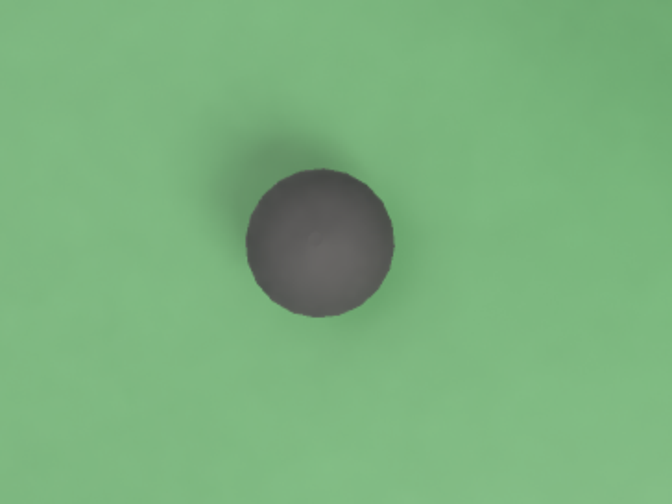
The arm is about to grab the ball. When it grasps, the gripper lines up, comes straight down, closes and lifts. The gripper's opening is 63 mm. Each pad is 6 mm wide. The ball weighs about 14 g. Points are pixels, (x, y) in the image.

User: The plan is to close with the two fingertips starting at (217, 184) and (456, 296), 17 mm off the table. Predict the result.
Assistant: It's held firmly, and lifts cleanly.
